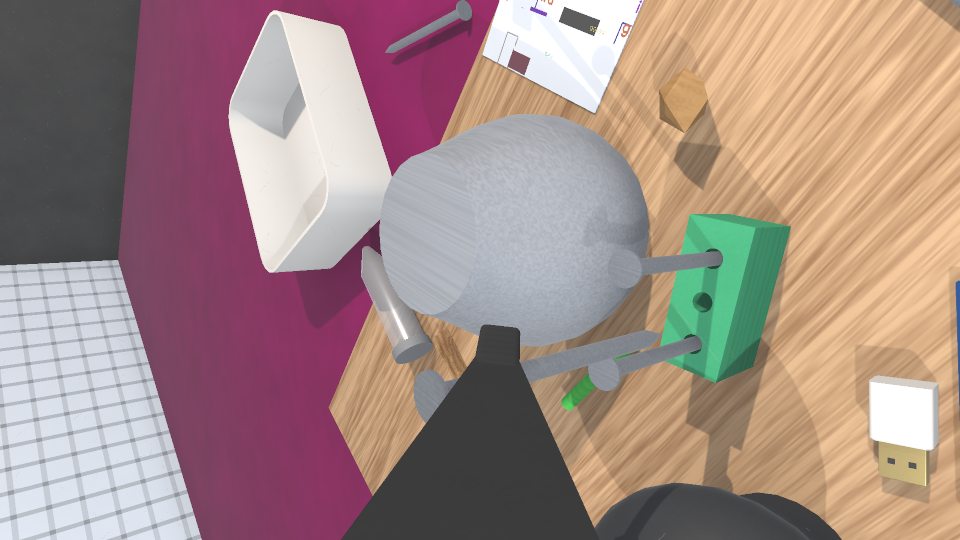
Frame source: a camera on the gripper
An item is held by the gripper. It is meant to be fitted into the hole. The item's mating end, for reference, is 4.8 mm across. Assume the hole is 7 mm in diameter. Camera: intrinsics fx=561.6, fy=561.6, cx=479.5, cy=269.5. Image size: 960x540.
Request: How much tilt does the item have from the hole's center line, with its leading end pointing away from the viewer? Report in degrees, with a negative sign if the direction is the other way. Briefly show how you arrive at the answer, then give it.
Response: Leading end at (660,334)
50 mm back along its center line: (537,368)
If it were straight, that would be at (541,367)
The difference has a component of 4.2 px away from the viewer
At about 3.26 px/mm, that's 4.2 / 3.26 = 1.3 mm
Its tail end leans asin(1.3 / 50) = 1° that way, so its leading end points toward the viewer
=> -1

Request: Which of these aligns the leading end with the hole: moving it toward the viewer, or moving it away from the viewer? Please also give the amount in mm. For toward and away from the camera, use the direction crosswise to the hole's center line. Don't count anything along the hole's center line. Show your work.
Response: Leading end at (660,334), hole at (702,302)
Gap along the axis ≈ 41.9 mm
Pushed straight in, it lands at (727,316)
Its miss has a component of 19.5 px toward the viewer
Scale that way ≈ 2.86 px/mm
Offset = 19.5 / 2.86 = 6.8 mm
=> Away, 6.8 mm

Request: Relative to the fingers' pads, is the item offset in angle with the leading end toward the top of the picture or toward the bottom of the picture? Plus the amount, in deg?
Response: Down, 3 degrees

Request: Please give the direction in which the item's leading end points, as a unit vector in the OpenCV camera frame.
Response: [0.76, -0.08, 0.65]
